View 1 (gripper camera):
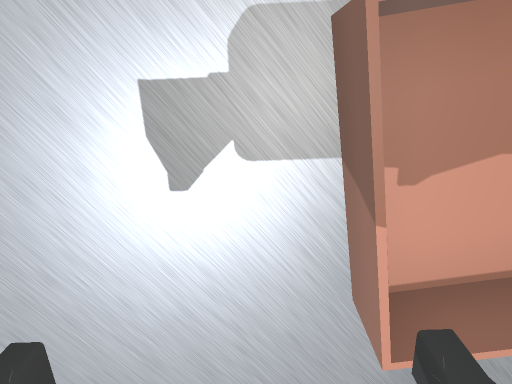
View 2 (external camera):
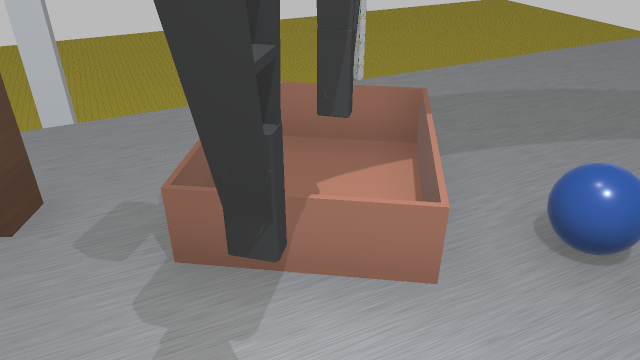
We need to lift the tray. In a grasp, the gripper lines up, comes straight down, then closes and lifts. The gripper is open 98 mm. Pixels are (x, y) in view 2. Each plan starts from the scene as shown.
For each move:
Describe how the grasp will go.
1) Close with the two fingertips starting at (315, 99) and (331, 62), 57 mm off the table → The fingers miss it, and close on air.
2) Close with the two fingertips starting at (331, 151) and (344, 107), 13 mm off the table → It's held firmly, and lifts cleanly.
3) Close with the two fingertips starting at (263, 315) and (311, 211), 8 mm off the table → It's held firmly, and lifts cleanly.
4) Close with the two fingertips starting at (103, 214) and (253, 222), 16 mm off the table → It's held firmly, and lifts cleanly.
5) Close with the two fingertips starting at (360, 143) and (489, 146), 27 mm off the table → It's held firmly, and lifts cleanly.
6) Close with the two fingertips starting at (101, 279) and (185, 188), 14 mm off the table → The fingers miss it, and close on air.
